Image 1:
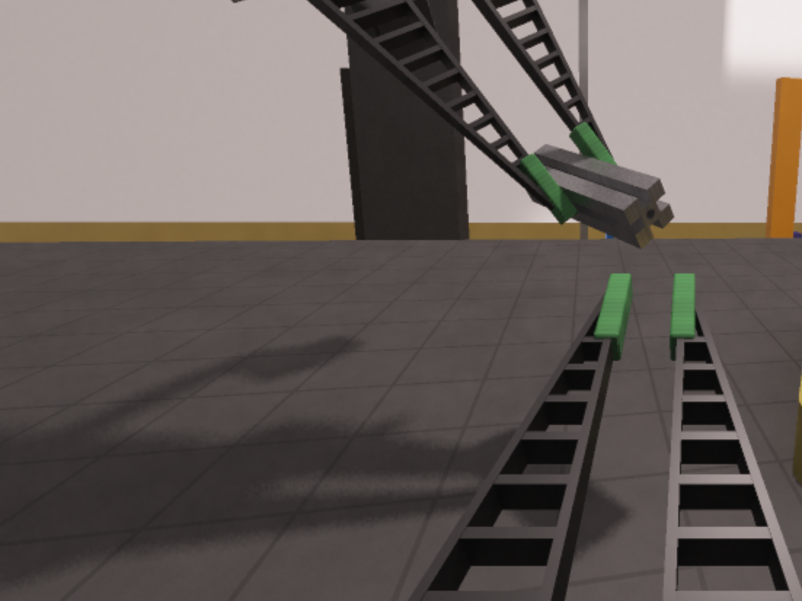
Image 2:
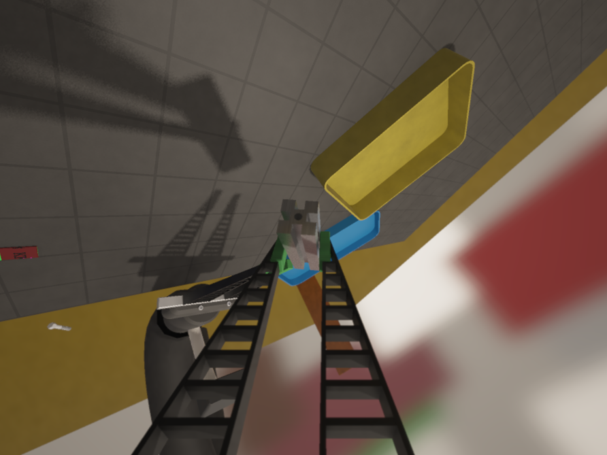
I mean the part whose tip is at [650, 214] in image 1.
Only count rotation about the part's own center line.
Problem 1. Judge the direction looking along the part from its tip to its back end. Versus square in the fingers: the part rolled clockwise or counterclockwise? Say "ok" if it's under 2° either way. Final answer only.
Counterclockwise

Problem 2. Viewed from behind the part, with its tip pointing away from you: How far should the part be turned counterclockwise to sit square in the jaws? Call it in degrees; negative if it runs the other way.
5
